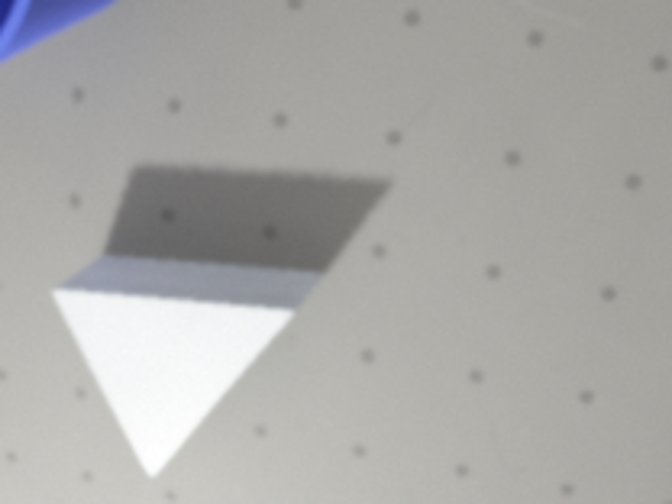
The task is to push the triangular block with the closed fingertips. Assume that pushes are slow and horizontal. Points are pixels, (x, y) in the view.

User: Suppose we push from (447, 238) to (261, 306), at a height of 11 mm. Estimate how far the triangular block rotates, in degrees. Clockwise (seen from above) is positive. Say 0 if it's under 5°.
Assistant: 0
